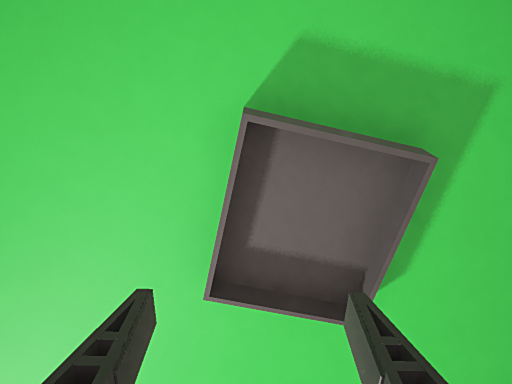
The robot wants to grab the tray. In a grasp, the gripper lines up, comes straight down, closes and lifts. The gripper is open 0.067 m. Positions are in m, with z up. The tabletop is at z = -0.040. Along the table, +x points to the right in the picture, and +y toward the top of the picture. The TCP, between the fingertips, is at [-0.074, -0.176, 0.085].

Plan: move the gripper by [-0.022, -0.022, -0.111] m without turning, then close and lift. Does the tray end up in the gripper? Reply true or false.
true
